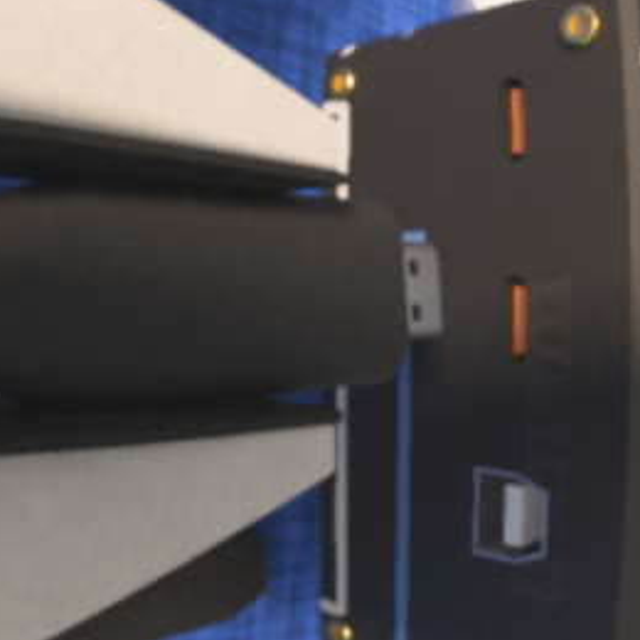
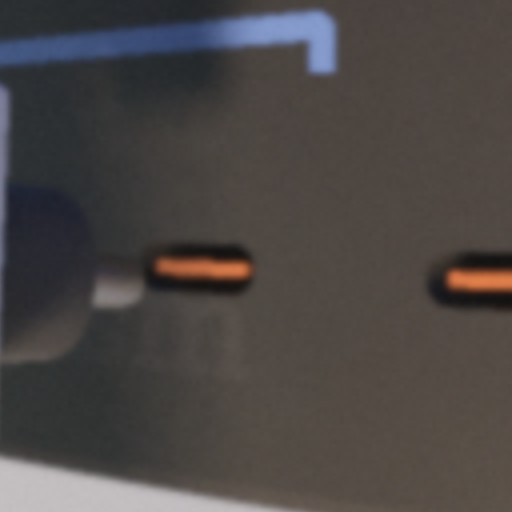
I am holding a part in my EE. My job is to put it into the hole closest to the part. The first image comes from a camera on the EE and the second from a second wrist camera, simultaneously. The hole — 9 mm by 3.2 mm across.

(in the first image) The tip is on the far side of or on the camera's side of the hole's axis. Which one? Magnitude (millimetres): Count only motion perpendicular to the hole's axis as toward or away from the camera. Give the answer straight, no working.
1 mm to the camera's side
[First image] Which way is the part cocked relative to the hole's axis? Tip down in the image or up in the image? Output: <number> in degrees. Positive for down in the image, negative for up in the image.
-0.7
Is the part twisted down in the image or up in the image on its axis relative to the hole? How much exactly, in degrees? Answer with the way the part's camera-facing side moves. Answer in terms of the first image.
4.7° up
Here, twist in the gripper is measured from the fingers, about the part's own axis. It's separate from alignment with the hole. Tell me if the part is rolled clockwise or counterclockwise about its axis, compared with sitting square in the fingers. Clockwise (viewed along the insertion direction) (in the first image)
counterclockwise
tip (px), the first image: [430, 290]
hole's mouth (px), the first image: [513, 320]
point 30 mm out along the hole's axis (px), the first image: [275, 331]
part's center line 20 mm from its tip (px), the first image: [235, 293]
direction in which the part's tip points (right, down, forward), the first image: [0.72, 0.05, 0.69]
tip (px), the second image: [84, 282]
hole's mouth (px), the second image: [193, 268]
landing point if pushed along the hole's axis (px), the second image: [232, 286]
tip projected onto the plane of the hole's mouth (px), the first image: [521, 290]
